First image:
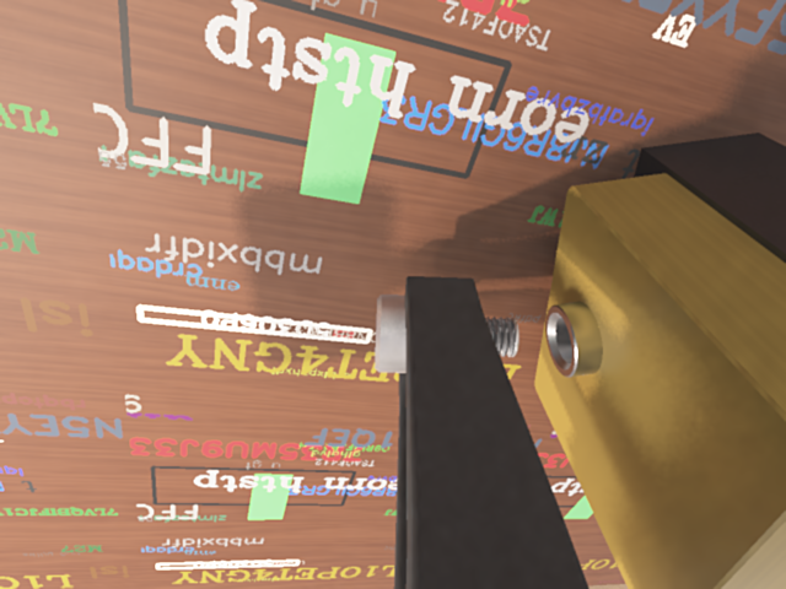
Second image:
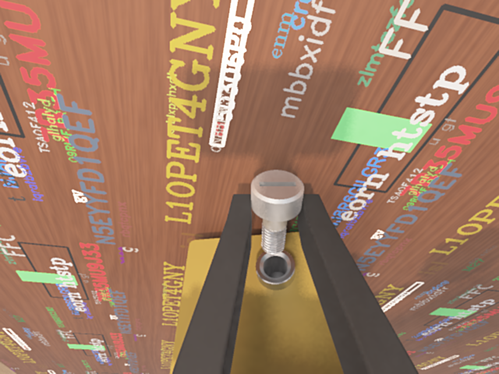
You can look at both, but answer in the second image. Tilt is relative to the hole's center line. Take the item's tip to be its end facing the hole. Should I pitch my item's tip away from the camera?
Yes.

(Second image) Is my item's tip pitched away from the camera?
No.

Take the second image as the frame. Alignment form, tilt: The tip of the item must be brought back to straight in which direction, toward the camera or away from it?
The tip must be brought back 7° away from the camera.

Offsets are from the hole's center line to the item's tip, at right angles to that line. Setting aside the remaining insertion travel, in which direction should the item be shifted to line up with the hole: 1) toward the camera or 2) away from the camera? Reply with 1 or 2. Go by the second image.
1

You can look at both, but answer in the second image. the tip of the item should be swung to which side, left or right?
right

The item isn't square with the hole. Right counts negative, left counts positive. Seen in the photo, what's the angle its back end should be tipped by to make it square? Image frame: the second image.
7°

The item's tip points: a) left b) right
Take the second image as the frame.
a
